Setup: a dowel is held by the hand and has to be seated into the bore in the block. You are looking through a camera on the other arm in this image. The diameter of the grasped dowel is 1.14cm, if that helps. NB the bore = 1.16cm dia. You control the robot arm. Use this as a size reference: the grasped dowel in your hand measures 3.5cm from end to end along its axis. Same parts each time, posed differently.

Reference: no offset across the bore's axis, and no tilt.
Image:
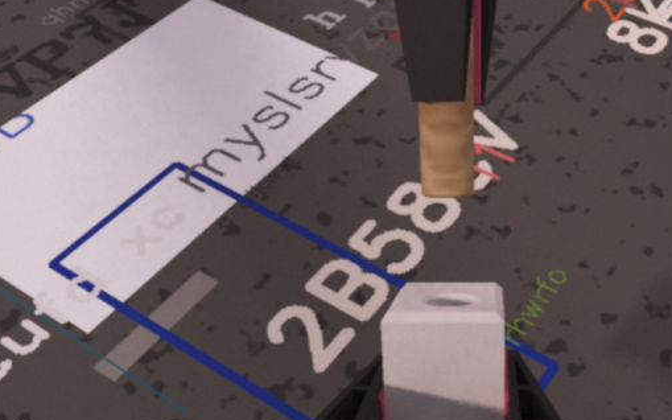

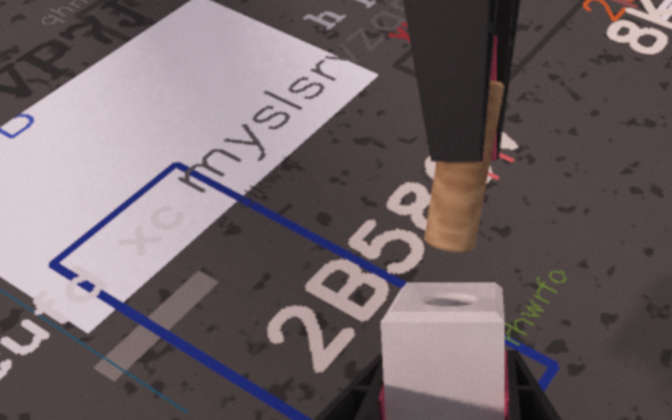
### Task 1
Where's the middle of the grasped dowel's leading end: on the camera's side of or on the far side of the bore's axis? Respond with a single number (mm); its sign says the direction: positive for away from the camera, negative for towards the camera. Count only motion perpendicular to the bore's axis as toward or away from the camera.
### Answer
2.2
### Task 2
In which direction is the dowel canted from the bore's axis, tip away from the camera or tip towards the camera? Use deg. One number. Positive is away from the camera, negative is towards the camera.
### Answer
4.9
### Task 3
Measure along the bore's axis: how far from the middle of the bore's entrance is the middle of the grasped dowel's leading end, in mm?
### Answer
11.8 mm

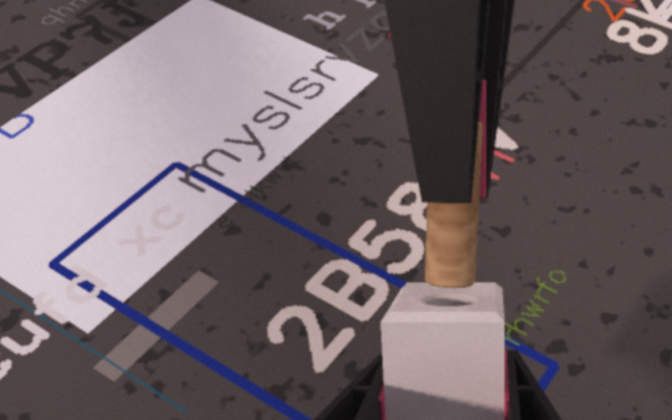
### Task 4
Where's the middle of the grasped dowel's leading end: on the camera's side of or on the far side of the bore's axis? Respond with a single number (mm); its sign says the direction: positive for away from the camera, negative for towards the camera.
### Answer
2.5
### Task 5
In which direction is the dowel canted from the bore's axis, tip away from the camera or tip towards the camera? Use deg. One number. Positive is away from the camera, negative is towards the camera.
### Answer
-0.7
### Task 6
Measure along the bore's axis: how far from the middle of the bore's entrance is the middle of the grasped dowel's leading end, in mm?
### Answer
3.1 mm

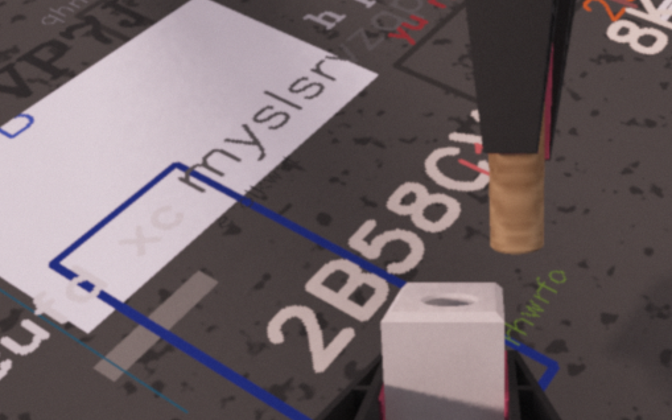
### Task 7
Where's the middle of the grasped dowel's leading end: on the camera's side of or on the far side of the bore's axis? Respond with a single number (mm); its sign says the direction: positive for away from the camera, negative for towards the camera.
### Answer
-3.9
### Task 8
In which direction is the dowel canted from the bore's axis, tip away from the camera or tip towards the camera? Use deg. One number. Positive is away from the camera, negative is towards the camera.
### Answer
6.0
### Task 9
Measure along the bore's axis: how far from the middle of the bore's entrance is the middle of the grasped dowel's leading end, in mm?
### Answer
12.2 mm

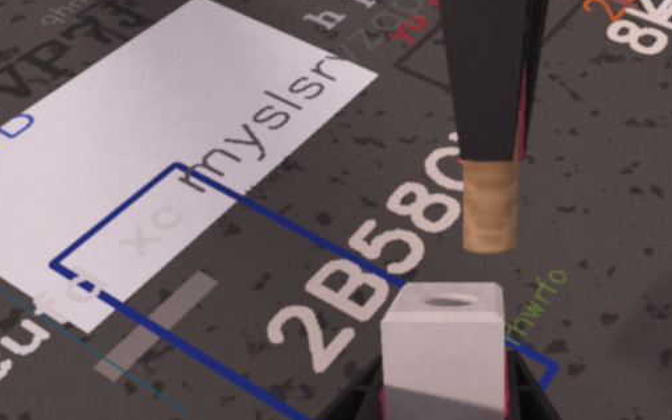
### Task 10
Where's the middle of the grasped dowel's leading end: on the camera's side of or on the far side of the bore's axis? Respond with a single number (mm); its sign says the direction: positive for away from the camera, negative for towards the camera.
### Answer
-2.3
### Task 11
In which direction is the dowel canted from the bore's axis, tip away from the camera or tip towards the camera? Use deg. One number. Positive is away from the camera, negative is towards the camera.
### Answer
0.3
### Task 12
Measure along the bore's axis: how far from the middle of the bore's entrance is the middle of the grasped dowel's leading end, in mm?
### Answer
11.5 mm

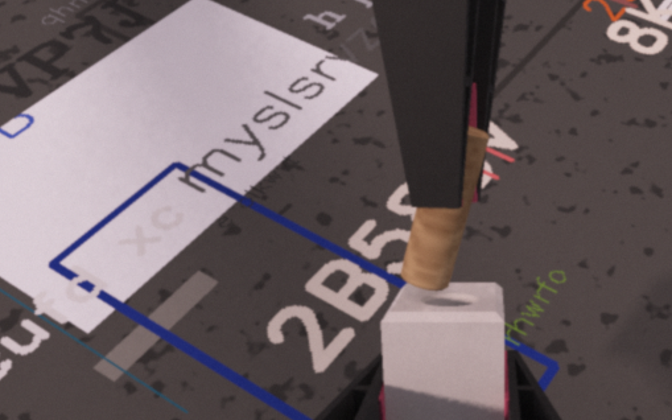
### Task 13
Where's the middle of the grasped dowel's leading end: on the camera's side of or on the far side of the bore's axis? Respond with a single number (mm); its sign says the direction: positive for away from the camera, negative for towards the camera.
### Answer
4.7
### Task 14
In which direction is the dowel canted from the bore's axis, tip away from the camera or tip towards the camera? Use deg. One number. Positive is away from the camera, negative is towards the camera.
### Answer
7.6
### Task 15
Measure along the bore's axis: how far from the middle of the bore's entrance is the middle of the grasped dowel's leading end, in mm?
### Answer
3.2 mm

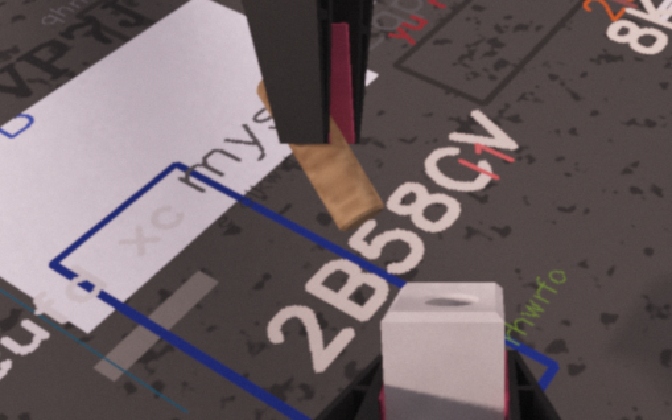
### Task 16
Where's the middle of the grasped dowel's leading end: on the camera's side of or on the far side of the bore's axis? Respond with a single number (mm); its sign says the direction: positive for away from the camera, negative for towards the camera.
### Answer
7.8
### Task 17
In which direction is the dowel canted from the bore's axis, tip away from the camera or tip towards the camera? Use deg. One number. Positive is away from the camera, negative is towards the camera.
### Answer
-13.5
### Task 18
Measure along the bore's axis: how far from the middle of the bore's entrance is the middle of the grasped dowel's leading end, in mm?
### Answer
17.1 mm

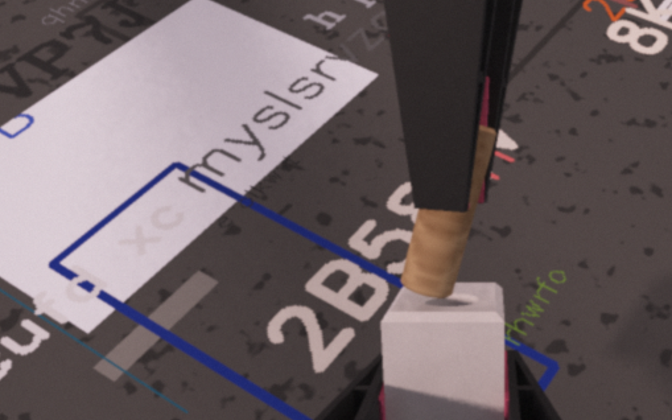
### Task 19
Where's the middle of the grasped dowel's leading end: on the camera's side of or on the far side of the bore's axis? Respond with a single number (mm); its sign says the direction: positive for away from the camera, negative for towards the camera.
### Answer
-6.2
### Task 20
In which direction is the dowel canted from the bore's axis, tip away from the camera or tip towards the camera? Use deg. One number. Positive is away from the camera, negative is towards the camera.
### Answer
3.6
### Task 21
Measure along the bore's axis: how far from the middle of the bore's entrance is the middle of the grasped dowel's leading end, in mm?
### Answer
3.7 mm
